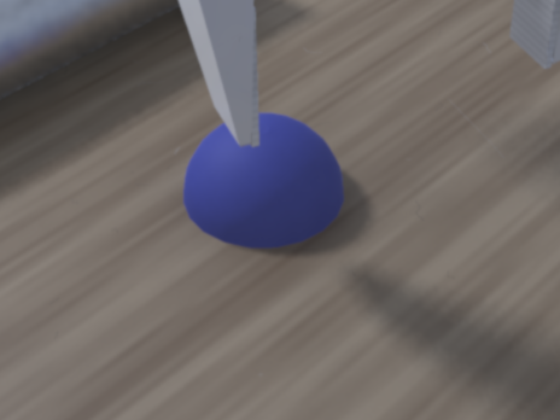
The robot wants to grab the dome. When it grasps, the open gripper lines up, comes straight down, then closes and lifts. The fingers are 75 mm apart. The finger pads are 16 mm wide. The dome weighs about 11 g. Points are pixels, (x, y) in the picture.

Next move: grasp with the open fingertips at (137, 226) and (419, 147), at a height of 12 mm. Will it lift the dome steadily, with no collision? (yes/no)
no
